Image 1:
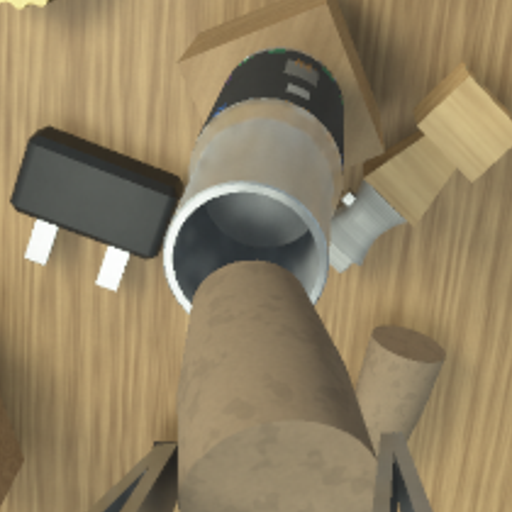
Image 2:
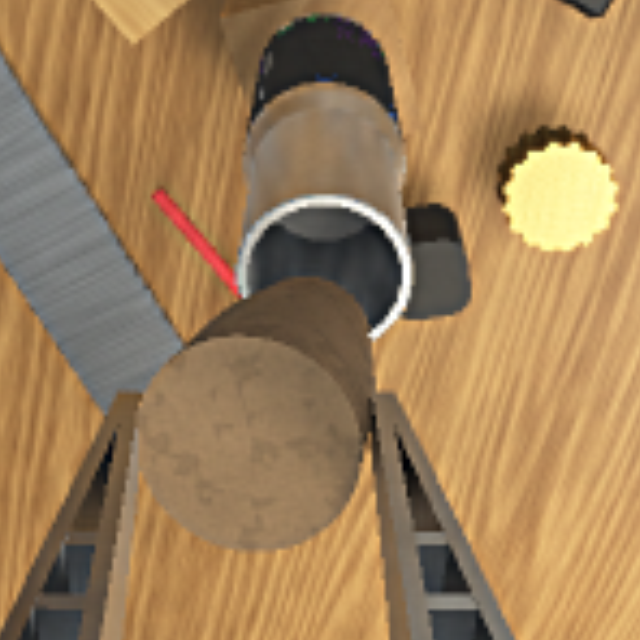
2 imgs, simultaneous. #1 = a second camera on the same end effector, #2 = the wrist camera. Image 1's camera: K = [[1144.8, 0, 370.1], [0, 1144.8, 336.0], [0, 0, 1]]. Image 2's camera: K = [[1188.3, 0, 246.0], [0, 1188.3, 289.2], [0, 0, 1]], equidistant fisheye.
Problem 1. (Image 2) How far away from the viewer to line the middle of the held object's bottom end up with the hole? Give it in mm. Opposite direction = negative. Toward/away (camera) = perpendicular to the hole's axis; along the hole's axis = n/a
0.4
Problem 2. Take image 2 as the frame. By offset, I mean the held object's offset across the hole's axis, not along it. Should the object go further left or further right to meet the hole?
right
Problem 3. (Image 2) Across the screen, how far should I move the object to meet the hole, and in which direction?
2.2 mm to the right
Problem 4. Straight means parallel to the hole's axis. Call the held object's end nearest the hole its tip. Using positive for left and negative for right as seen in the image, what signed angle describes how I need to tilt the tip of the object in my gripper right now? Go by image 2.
8.2°
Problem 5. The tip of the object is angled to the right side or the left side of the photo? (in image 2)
It is angled to the right side.
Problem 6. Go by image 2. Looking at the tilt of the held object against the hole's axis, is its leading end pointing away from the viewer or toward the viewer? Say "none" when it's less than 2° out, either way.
away
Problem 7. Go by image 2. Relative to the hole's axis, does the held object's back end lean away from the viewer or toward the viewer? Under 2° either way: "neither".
toward
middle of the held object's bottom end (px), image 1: [250, 311]
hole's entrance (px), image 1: [245, 262]
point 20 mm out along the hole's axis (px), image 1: [234, 309]
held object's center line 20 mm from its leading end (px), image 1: [264, 394]
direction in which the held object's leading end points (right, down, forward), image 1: [-0.18, -0.56, 0.81]
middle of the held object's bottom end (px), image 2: [307, 337]
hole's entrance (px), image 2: [324, 277]
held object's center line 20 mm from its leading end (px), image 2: [281, 384]
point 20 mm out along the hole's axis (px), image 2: [324, 340]
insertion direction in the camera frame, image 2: [0.06, -0.44, 0.90]
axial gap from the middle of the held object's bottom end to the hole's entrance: 20.0 mm
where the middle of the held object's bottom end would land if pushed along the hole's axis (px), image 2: [309, 274]
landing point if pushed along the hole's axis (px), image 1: [259, 263]
